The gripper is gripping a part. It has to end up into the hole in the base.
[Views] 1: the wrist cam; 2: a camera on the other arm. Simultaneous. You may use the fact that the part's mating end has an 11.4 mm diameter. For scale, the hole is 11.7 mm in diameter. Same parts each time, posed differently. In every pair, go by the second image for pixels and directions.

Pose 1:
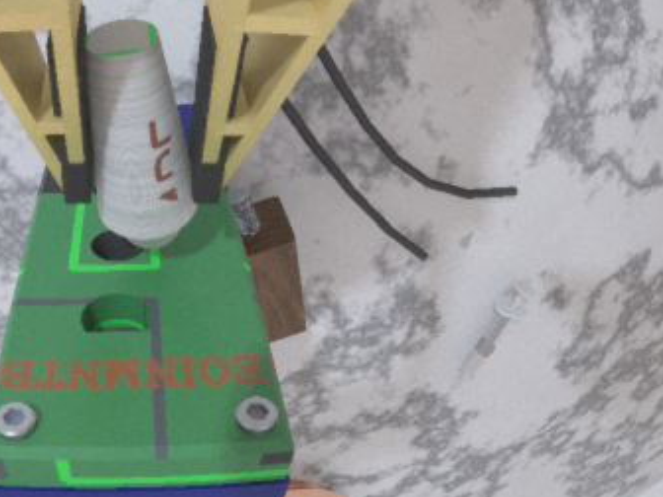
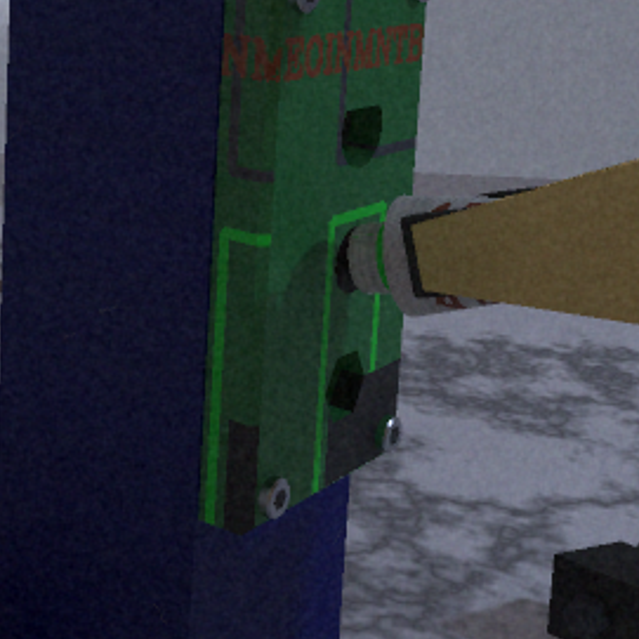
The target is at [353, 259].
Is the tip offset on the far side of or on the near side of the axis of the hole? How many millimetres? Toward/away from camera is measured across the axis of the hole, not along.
8 mm to the near side
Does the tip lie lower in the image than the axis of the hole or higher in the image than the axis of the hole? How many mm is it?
0 mm
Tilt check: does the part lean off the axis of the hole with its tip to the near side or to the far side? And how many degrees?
1.6° to the near side
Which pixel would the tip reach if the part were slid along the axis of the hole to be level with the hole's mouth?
[332, 251]
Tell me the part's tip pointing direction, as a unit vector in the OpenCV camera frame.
[-0.82, 0.13, 0.56]

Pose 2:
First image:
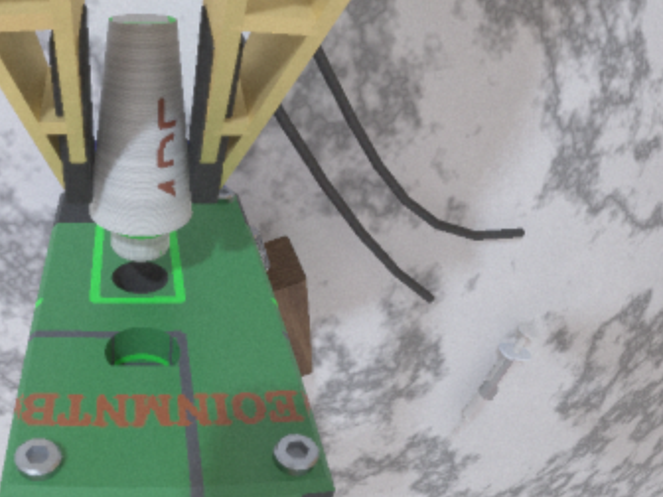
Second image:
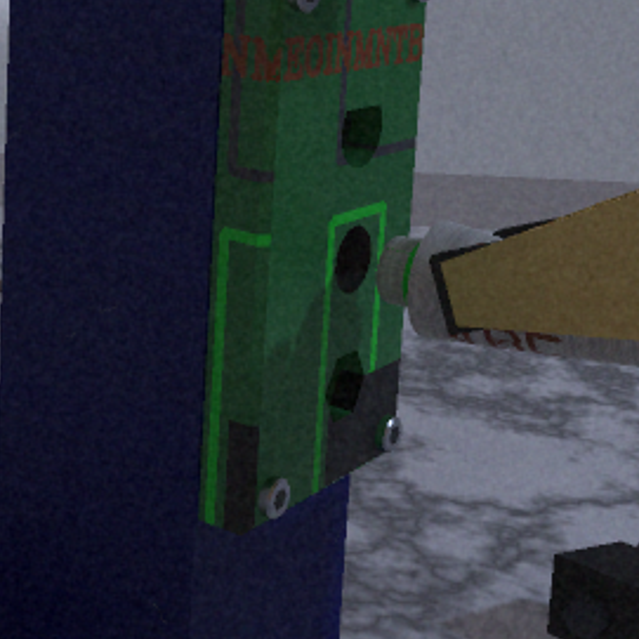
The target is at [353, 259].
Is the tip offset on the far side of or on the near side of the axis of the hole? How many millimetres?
0 mm
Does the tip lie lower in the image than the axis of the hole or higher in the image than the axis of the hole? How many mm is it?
0 mm
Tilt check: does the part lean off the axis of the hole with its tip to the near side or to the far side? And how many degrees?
0.0°
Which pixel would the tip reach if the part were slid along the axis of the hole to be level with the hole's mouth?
[353, 259]
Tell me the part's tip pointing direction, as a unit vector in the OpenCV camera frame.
[-0.77, -0.13, 0.62]

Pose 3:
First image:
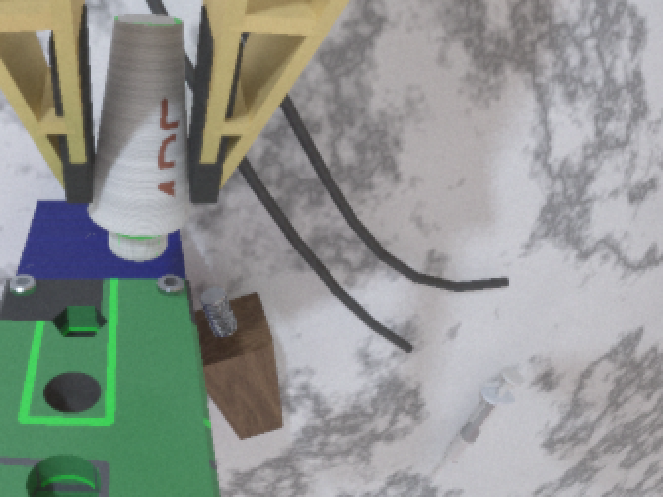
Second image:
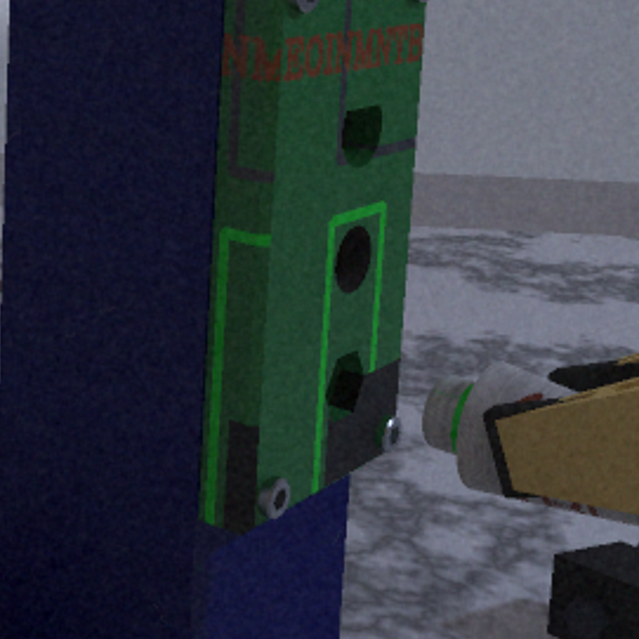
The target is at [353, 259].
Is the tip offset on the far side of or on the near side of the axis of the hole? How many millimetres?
7 mm to the near side
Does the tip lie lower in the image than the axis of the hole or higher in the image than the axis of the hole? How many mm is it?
20 mm lower
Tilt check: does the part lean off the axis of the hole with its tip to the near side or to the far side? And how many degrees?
1.9° to the far side
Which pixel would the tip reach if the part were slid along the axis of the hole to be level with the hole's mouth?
[306, 370]
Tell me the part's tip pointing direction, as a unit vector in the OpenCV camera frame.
[-0.75, -0.13, 0.65]

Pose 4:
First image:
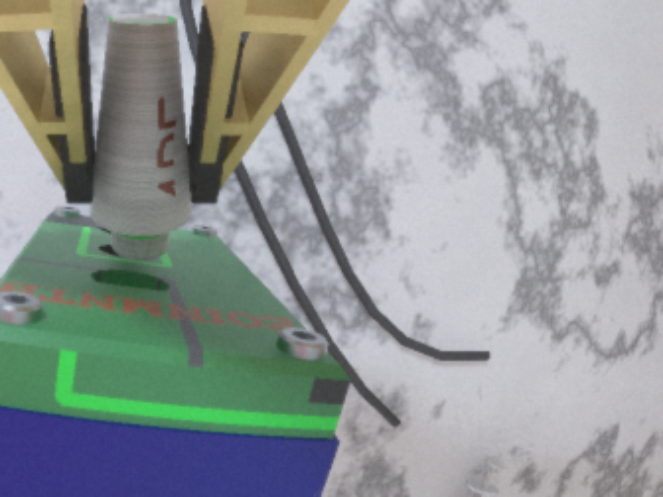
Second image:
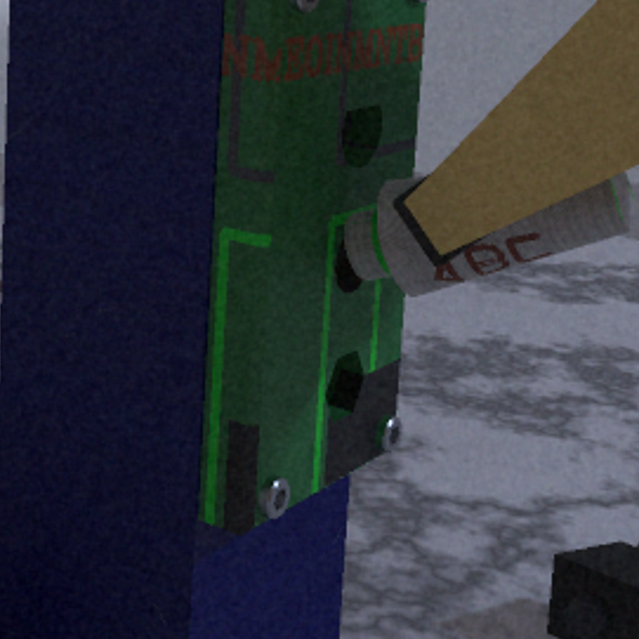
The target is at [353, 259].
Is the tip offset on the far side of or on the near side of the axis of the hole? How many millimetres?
3 mm to the near side
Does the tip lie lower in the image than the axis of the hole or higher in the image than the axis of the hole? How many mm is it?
2 mm higher
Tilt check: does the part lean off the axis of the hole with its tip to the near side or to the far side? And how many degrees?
2.4° to the near side
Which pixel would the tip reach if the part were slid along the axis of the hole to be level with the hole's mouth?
[347, 244]
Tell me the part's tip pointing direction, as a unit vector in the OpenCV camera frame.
[-0.82, 0.24, 0.51]
